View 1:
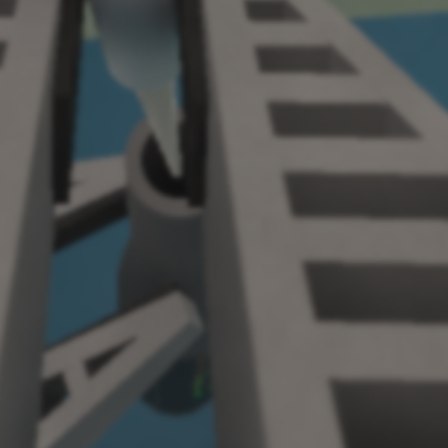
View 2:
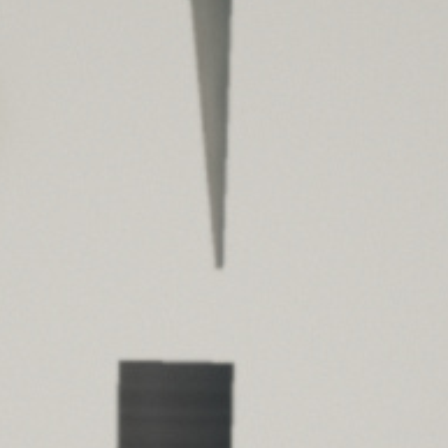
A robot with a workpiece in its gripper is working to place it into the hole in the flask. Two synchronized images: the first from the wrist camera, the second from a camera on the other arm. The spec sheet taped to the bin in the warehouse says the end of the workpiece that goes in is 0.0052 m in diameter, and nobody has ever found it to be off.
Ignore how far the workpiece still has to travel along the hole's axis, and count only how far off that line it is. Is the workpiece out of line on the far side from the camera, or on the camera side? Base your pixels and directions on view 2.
On the camera side, 2 mm.
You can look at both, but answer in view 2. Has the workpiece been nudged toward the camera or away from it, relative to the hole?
Toward it
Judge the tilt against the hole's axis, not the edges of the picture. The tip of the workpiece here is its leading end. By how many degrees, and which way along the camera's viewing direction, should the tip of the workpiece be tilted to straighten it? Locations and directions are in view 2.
5° toward the camera
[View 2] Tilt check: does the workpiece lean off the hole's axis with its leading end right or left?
Right
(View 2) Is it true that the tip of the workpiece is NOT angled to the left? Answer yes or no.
yes
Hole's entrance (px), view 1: [178, 159]
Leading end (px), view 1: [176, 172]
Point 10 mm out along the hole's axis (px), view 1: [179, 132]
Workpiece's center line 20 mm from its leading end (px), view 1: [160, 108]
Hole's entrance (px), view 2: [176, 361]
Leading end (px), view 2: [219, 268]
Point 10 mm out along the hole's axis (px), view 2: [177, 285]
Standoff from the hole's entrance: 12 mm
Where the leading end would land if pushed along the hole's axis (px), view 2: [216, 362]
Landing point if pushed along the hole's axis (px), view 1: [176, 202]
